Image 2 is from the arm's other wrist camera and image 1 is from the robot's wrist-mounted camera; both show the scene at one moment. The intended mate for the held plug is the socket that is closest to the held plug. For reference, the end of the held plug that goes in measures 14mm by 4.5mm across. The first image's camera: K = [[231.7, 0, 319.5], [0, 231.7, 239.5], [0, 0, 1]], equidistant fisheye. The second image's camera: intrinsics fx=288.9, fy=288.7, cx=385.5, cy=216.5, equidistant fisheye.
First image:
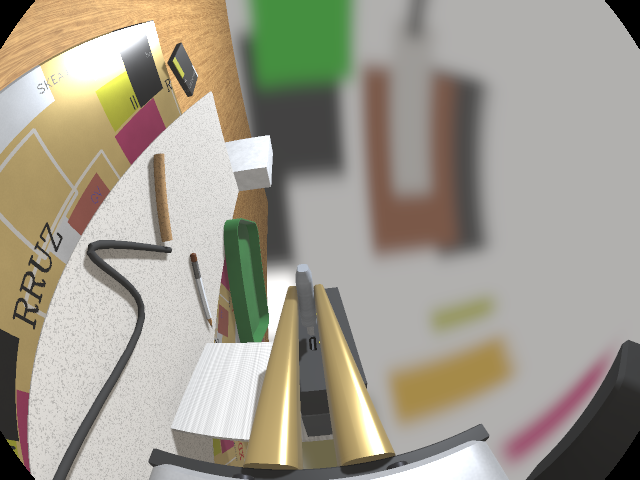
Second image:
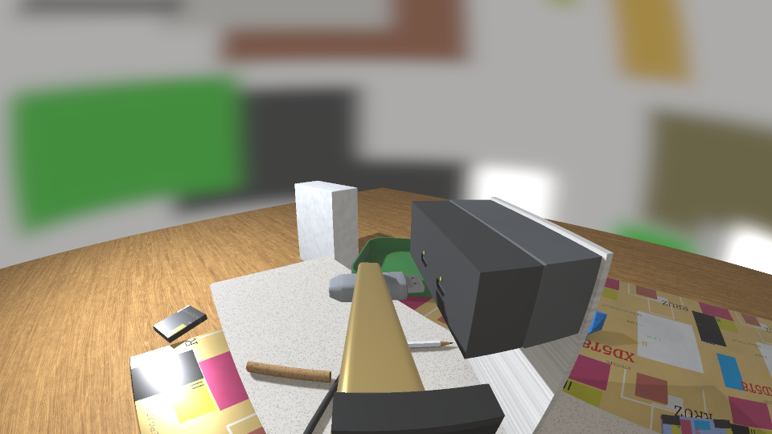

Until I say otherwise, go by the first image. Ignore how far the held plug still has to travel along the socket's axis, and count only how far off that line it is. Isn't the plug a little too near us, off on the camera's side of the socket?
No
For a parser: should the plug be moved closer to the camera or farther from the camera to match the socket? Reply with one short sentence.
It should be moved closer to the camera.
